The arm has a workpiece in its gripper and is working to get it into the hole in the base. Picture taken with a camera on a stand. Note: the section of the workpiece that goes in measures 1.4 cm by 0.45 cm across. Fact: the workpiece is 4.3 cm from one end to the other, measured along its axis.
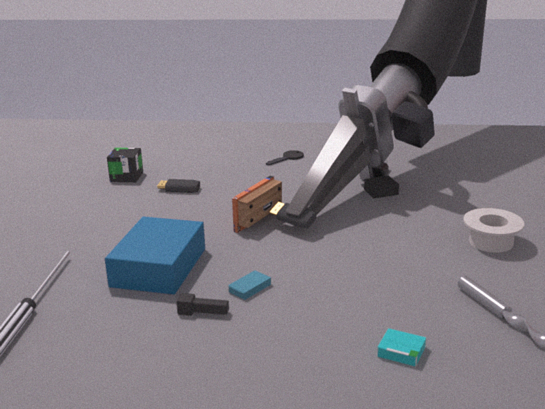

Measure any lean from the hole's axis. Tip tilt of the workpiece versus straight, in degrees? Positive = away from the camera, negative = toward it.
+4.5°
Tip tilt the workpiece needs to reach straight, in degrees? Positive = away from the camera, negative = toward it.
-4.5°
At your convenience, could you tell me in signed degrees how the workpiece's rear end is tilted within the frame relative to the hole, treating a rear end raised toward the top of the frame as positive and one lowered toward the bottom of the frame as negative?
-2.8°
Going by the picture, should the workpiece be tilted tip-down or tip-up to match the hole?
tip-down
